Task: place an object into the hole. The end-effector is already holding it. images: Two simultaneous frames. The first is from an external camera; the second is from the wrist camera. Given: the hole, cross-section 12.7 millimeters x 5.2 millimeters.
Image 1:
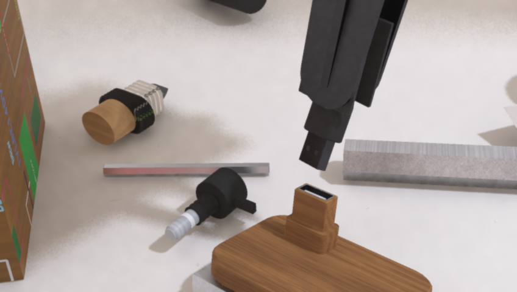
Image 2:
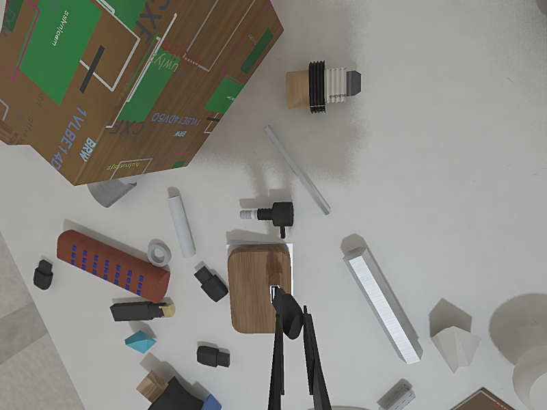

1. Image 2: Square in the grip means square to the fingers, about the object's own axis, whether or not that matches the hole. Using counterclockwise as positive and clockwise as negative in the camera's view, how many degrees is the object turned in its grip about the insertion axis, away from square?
-20°
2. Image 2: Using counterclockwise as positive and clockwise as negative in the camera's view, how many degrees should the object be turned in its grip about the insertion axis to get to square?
+20°
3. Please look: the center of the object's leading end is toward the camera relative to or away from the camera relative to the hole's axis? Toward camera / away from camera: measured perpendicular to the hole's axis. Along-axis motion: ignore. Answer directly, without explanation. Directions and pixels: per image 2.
toward
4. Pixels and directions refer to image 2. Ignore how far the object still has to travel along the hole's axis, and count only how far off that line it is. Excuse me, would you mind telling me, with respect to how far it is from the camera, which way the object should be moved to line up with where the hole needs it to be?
Farther from the camera
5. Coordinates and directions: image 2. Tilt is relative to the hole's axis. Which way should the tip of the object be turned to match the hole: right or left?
Right
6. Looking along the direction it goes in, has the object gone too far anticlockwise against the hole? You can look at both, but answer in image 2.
No
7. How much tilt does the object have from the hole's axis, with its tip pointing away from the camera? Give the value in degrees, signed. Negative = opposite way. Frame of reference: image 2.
-1
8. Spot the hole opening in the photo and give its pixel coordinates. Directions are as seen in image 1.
[316, 192]
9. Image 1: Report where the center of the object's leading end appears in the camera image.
[311, 165]
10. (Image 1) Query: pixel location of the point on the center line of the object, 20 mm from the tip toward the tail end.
[328, 115]
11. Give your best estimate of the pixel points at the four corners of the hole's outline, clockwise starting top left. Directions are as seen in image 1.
[298, 188], [306, 184], [333, 195], [326, 200]
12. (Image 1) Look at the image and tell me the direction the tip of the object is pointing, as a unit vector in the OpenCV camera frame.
[-0.31, 0.94, 0.14]
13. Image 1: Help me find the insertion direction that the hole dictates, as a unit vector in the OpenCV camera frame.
[-0.08, 0.91, 0.40]
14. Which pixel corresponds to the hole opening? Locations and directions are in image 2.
[274, 294]
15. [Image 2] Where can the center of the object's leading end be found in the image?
[277, 295]
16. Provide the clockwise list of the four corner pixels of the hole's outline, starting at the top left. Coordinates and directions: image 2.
[271, 286], [278, 286], [278, 302], [271, 302]
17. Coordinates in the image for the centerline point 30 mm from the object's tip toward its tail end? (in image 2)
[295, 325]
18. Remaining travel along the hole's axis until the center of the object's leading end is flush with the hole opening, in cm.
0.91 cm
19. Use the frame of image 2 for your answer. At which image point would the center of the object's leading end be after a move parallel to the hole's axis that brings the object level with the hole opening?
[277, 288]
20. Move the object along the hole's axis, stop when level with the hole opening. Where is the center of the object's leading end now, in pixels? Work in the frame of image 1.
[309, 186]
